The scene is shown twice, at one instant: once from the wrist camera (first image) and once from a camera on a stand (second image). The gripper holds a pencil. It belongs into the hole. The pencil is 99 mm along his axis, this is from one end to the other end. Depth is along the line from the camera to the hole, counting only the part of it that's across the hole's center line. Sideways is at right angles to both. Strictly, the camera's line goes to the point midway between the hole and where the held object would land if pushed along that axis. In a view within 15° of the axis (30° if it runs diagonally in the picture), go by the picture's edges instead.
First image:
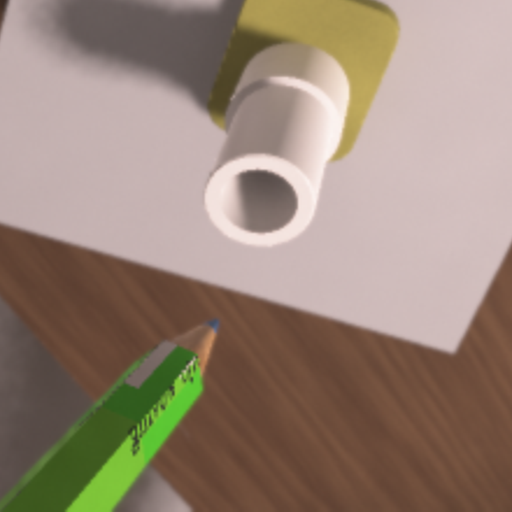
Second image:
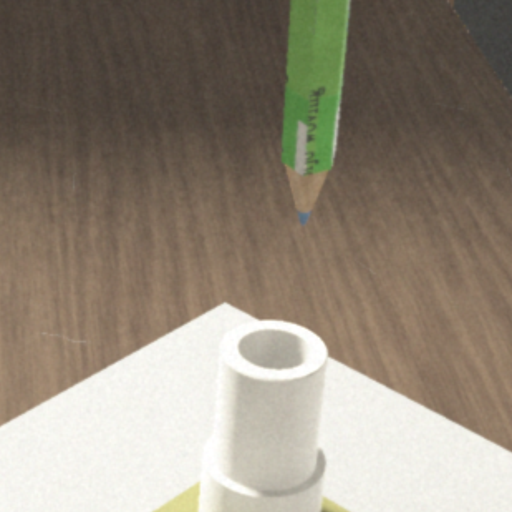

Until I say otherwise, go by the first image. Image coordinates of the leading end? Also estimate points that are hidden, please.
(215, 322)
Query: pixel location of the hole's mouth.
(259, 201)
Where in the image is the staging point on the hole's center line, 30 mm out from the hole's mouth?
(221, 317)
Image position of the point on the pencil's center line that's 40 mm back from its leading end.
(100, 455)
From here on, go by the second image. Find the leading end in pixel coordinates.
(303, 222)
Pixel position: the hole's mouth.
(274, 349)
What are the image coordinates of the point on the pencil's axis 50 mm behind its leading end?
(318, 30)
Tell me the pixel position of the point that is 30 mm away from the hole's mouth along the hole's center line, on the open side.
(286, 213)
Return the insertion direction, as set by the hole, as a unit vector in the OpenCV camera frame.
[-0.05, 0.87, 0.49]
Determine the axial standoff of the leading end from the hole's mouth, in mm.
26.3 mm
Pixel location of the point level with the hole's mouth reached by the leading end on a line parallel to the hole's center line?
(291, 340)
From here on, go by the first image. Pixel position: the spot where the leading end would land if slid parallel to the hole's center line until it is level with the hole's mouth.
(249, 220)
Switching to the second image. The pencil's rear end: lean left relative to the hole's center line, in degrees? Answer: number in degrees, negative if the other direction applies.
+1
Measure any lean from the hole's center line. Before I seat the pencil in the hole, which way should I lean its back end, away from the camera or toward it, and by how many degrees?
Away from the camera, by 22 degrees.
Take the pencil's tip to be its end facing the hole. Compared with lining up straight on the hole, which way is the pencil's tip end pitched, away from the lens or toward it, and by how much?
Away from the lens, 22°
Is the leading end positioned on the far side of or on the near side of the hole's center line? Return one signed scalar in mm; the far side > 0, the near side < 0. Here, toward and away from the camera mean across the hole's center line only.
+3.6
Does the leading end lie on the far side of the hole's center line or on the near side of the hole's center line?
Far side
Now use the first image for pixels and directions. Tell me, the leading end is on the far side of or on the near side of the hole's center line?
Far side
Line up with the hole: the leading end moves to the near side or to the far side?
Near side
